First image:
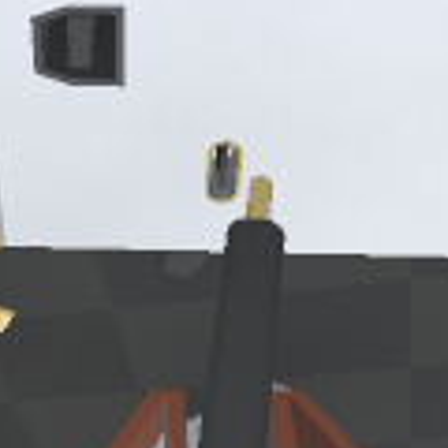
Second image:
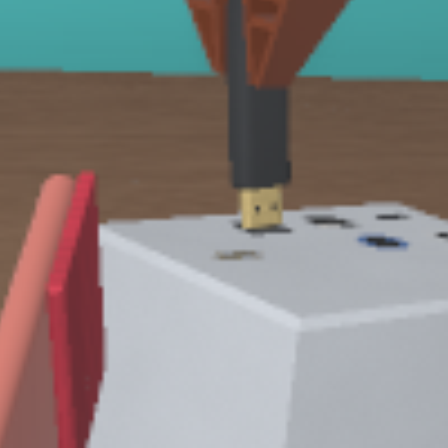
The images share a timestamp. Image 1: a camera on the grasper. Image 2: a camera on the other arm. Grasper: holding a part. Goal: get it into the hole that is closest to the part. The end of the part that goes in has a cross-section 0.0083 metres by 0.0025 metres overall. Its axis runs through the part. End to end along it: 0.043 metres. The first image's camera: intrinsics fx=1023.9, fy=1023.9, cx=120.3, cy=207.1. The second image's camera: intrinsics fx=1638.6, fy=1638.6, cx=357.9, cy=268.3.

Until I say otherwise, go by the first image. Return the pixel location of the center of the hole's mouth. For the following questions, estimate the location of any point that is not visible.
x=223, y=172

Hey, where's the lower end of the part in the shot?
x=259, y=200

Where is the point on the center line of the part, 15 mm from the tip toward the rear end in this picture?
x=246, y=311

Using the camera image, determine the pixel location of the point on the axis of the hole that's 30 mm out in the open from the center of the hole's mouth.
x=235, y=393

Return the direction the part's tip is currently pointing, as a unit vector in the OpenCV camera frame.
[0.17, -0.74, 0.65]

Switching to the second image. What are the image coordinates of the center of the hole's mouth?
x=237, y=255

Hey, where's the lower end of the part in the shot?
x=261, y=225

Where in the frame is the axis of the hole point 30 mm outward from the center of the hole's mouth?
x=255, y=87

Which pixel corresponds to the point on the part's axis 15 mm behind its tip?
x=259, y=140

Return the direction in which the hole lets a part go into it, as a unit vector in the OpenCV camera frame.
[-0.12, 0.96, 0.25]

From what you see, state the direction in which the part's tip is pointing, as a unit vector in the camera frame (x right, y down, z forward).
[0.01, 0.98, 0.19]

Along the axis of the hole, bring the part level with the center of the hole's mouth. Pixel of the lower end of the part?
x=258, y=259

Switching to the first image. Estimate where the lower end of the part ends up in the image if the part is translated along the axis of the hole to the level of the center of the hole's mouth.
x=255, y=161

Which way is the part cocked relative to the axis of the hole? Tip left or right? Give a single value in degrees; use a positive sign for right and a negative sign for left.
8

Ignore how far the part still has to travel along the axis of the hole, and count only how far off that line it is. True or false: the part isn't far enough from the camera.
True

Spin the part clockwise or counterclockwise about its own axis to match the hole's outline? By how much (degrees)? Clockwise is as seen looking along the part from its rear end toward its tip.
0°

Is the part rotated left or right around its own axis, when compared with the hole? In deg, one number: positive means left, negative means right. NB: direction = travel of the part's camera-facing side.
0

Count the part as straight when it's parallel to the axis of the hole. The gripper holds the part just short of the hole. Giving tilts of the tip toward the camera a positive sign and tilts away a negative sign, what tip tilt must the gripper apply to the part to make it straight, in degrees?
-2°
